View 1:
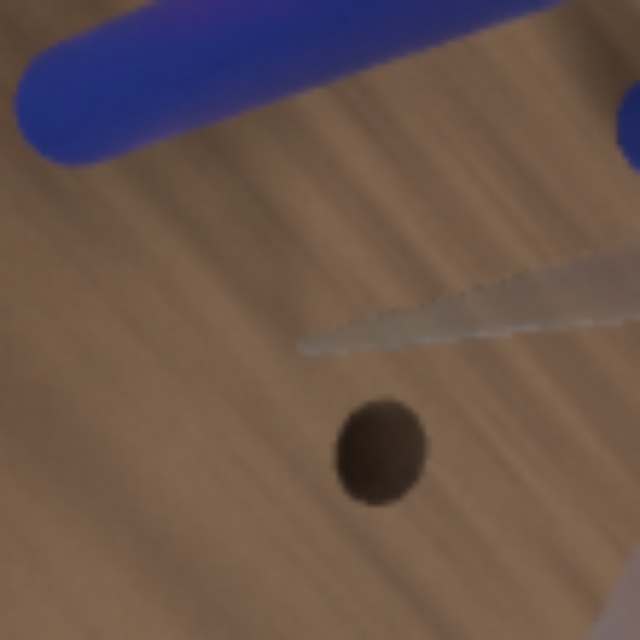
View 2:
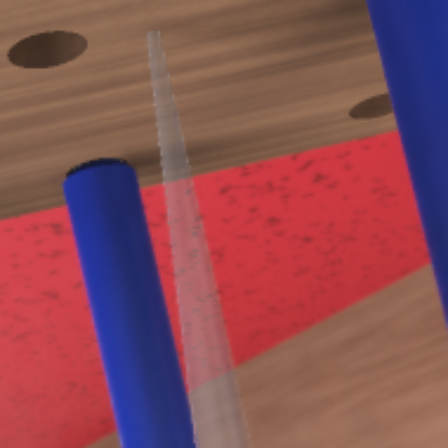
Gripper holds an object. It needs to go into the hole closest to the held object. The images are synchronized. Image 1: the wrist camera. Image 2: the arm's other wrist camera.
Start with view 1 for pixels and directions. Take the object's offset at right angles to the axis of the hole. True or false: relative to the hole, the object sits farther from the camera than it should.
False
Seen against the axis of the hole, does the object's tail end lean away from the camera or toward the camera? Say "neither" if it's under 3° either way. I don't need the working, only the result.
Away
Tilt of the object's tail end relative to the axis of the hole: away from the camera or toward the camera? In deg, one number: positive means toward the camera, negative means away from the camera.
-6.0
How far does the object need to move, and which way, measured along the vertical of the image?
7.8 mm toward the bottom
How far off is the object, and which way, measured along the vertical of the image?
7.8 mm toward the top
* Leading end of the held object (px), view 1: (305, 346)
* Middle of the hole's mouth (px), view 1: (381, 452)
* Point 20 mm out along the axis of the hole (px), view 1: (538, 431)
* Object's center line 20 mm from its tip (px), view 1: (485, 309)
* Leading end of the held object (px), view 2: (153, 33)
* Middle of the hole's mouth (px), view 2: (47, 50)
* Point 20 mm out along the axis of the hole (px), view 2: (97, 268)
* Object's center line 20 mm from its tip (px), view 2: (191, 256)
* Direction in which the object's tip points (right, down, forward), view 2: [-0.17, -0.99, -0.01]
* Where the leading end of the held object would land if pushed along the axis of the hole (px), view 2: (152, 31)
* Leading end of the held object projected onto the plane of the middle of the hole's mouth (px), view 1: (304, 346)
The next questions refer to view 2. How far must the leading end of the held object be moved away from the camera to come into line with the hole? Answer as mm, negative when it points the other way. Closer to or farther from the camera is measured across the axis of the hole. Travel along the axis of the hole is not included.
-0.5
